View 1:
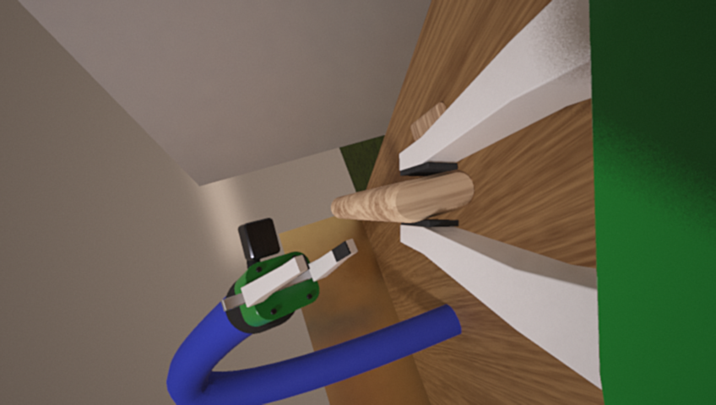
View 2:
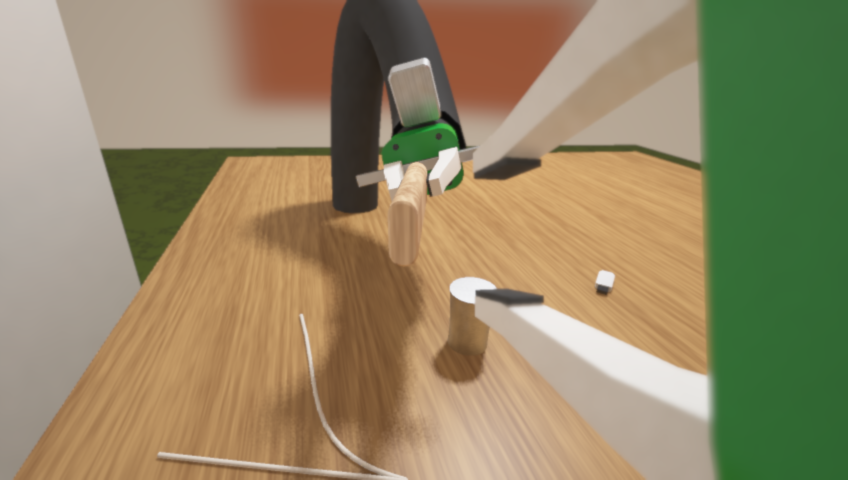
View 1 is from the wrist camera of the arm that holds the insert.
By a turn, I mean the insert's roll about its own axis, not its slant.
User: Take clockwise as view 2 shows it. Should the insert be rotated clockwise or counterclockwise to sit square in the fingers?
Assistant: counterclockwise
